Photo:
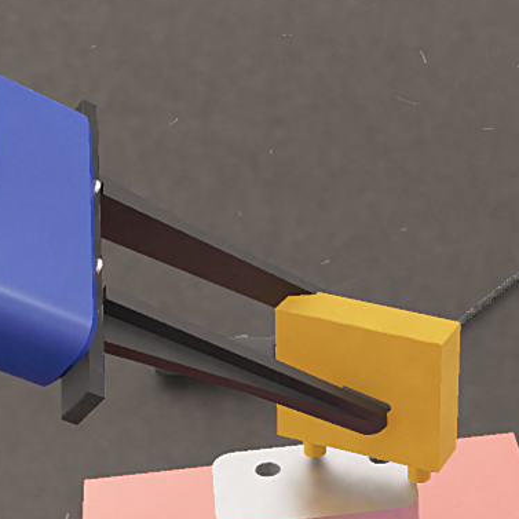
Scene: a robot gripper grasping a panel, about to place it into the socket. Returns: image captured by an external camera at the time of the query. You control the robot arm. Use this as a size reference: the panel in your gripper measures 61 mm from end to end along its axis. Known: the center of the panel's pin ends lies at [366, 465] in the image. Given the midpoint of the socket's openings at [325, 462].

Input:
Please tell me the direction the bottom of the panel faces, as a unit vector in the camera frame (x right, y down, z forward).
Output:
[-0.05, 0.89, 0.45]
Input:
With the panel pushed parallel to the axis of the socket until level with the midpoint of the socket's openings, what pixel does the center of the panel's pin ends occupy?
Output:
[366, 467]
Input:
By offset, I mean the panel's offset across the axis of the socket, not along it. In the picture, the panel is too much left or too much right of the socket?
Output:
Too much right
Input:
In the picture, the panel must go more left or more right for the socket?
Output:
More left
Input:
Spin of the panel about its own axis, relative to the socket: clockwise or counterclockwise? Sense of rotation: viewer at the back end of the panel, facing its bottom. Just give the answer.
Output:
Clockwise
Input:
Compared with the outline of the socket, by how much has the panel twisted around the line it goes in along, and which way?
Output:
Clockwise, 31°.
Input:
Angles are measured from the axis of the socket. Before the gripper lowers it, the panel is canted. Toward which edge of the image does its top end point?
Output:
Right
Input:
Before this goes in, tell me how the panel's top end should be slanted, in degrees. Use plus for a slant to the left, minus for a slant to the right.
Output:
+3°
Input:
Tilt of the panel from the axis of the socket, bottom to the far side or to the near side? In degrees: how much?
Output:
Near side, 1°
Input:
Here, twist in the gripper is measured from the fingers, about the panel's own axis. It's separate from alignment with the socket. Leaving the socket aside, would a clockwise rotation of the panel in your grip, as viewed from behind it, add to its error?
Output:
Yes
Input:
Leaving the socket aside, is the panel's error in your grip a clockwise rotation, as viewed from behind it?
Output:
Yes
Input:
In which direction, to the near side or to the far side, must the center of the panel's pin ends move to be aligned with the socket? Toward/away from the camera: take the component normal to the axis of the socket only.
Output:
Far side
